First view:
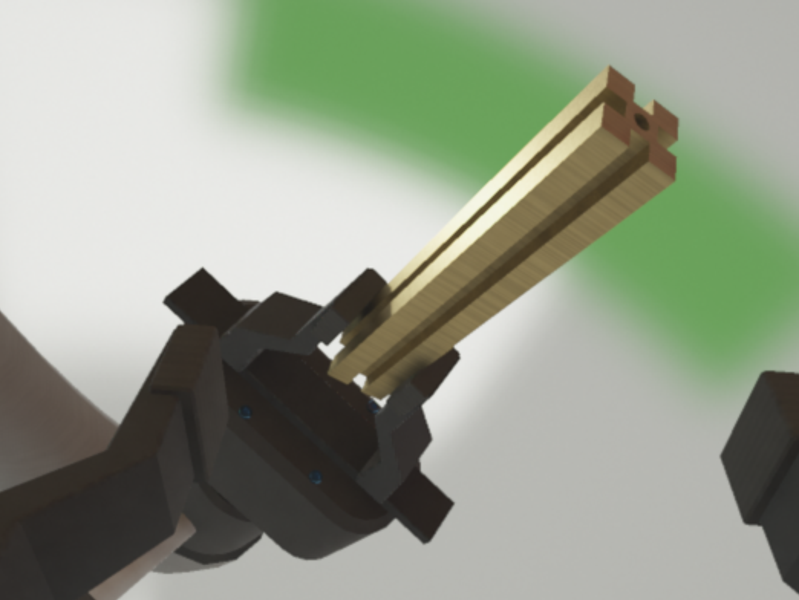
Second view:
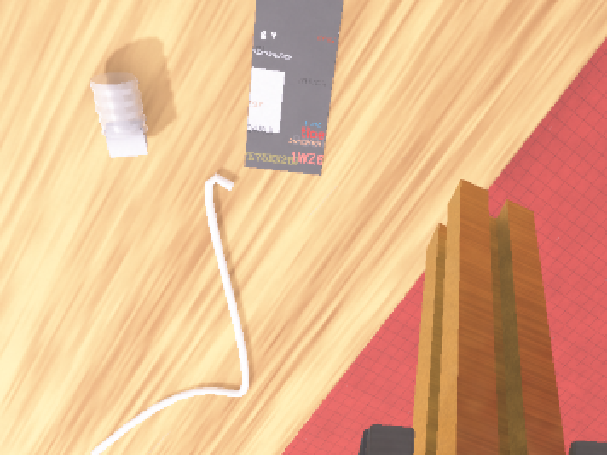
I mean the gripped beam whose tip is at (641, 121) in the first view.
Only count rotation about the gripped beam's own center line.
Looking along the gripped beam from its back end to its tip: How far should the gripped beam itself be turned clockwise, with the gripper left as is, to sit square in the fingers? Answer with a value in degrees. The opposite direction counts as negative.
-20
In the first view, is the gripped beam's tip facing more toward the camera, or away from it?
Toward
